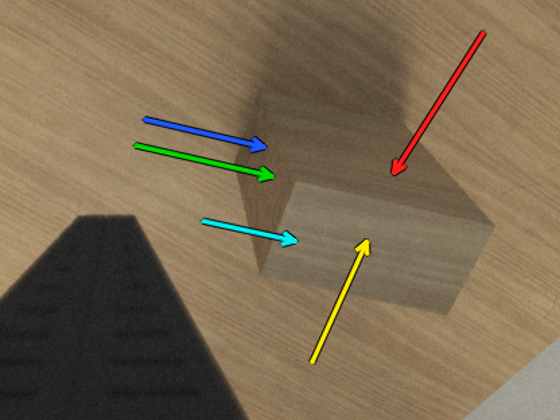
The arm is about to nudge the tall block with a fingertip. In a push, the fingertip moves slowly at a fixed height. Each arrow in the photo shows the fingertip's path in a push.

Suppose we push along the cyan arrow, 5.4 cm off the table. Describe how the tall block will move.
It slides, and turns counterclockwise by about 20° (seen from above).
